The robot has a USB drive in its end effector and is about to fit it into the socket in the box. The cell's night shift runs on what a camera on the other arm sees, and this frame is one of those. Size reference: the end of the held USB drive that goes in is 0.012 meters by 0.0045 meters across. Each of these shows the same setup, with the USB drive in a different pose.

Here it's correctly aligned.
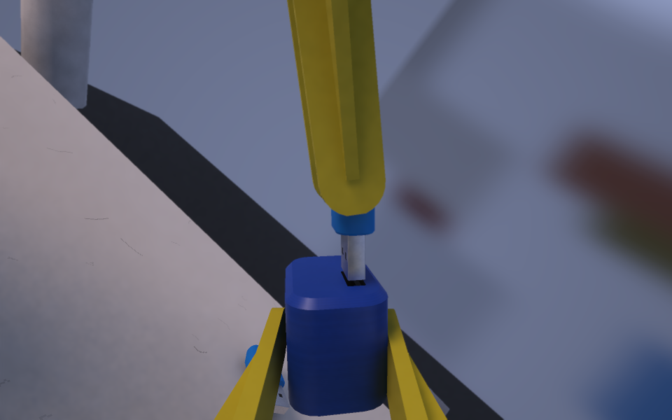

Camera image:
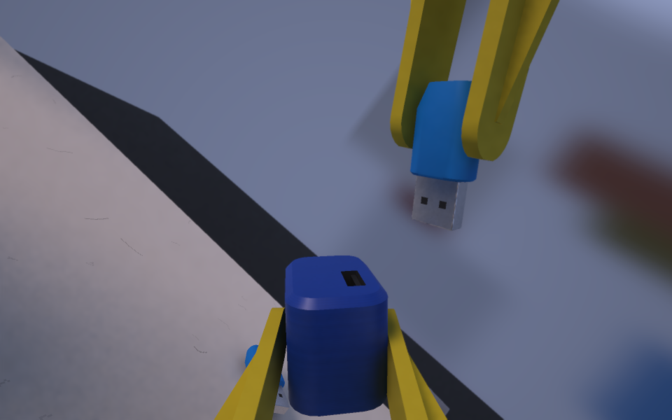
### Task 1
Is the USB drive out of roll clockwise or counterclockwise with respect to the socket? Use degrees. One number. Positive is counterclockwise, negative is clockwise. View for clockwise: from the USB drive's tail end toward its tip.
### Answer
34
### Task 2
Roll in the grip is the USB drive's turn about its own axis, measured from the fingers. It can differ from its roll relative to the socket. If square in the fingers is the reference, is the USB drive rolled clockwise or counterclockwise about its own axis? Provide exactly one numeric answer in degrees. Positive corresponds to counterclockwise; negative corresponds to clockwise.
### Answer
1
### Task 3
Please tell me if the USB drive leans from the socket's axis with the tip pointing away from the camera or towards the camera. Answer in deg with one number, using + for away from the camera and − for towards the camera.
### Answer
5
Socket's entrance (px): (352, 277)
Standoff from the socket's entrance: 15.0 mm

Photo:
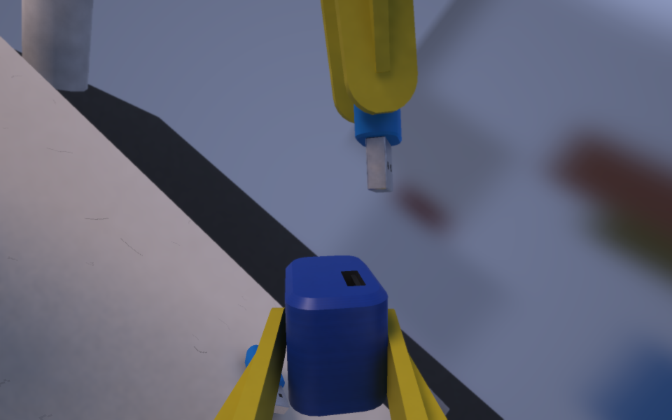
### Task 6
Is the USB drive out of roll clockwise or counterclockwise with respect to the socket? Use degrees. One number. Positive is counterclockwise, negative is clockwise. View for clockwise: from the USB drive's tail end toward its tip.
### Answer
-23
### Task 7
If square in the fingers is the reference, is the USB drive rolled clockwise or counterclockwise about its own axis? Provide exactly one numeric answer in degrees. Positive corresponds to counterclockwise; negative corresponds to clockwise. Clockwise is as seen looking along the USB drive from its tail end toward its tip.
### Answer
-23
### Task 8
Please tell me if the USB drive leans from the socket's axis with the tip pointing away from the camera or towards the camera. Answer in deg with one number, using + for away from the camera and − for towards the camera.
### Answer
-9
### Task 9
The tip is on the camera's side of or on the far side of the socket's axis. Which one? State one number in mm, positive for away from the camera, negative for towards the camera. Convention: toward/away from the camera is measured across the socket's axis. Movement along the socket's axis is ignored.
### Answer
-5.5
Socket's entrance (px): (352, 277)
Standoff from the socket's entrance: 23.9 mm

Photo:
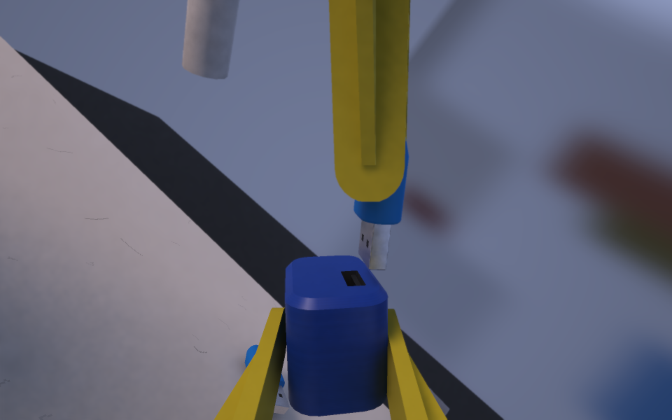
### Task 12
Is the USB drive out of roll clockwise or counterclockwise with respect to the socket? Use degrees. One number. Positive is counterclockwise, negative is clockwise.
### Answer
2
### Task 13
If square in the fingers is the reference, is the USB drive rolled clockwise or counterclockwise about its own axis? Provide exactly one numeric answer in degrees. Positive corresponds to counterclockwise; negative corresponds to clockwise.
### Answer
21
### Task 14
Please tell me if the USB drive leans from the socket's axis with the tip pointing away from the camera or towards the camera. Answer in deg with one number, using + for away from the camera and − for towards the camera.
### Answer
3
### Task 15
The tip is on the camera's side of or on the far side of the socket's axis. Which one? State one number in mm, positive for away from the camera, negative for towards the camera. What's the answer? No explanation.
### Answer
-1.5
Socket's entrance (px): (352, 277)
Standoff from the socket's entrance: 5.0 mm

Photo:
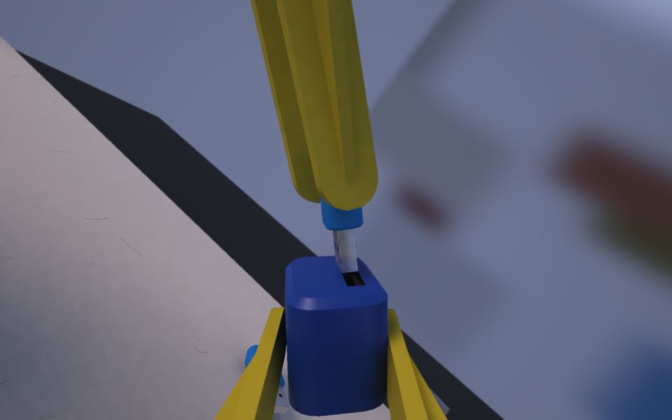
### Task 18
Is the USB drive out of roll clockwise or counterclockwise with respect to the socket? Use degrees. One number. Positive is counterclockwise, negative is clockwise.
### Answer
0
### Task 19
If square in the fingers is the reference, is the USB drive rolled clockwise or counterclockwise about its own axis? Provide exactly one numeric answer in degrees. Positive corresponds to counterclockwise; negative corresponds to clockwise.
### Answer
-16
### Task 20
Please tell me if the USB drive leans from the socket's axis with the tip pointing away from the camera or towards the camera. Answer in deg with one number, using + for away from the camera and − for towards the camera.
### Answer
1
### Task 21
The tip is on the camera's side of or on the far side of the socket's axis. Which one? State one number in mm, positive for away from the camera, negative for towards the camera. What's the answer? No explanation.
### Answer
4.4
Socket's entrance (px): (352, 277)
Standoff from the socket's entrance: 1.9 mm

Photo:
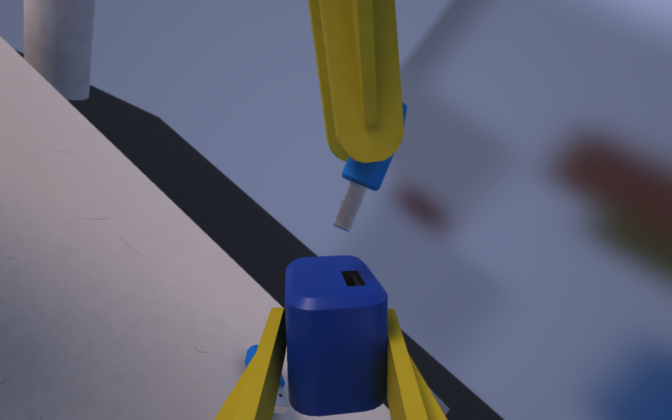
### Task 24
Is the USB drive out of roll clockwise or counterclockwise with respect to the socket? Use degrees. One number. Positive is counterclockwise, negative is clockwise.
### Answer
-10
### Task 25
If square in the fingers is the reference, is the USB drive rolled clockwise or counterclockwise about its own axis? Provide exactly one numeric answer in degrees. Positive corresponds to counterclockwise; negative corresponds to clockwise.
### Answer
-10
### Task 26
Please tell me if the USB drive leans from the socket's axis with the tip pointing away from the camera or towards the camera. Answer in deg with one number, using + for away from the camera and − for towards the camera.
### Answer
-5
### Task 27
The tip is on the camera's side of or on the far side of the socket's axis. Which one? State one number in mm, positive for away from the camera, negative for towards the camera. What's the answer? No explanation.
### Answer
-0.3
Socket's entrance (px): (352, 277)
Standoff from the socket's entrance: 14.2 mm
